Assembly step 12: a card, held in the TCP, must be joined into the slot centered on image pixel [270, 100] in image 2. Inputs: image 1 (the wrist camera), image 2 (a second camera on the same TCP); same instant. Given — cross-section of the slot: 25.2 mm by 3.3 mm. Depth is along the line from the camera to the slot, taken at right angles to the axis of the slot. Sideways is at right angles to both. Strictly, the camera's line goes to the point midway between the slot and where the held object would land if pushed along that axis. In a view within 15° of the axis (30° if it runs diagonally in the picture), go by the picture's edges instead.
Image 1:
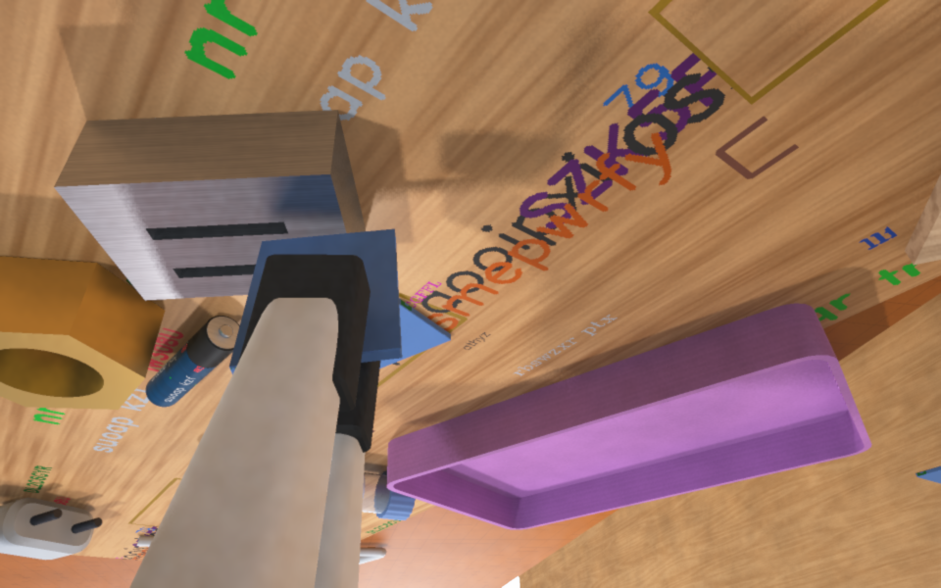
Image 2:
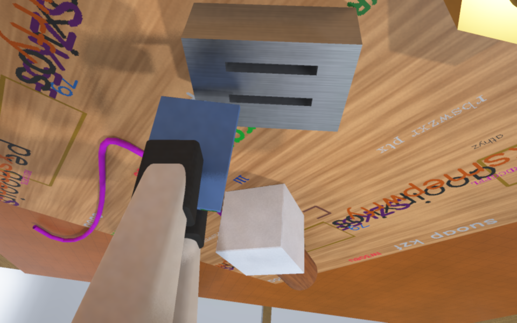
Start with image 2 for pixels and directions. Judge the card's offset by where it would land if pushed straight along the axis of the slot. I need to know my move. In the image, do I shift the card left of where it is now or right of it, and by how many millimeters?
Right of it, 20.5 mm
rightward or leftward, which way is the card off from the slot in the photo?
leftward
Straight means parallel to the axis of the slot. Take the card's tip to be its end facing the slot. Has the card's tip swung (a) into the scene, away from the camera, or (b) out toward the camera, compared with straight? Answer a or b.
b
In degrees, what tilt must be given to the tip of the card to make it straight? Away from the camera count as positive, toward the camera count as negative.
+16°
